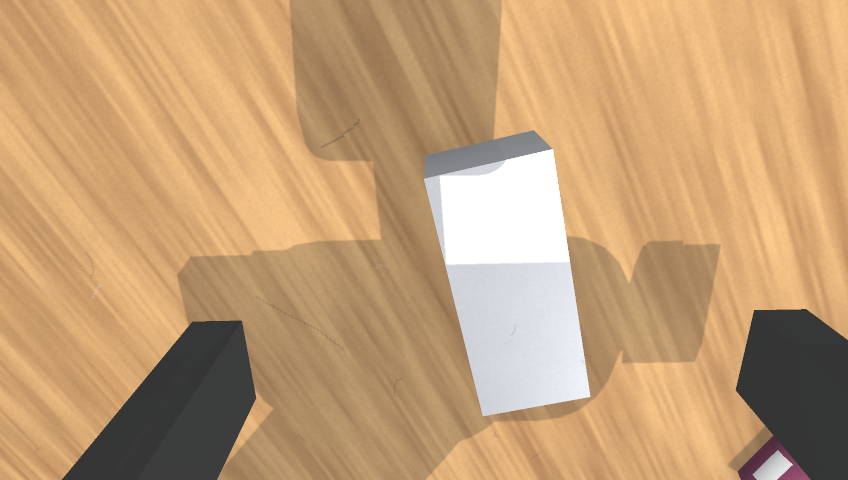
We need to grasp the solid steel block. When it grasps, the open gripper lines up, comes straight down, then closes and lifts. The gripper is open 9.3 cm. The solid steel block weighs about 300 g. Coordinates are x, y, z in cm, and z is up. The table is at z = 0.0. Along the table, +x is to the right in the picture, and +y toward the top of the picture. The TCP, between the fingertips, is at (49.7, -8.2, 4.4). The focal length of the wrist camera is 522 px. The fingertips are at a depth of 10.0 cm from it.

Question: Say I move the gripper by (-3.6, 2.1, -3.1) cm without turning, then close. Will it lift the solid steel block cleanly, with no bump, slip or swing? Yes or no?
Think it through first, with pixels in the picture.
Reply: Open fingertips: (131, 200) and (529, 189)
Their height above the table: 1.2 cm
Way in: a finger hits the solid steel block at (541, 234).
Answer: No
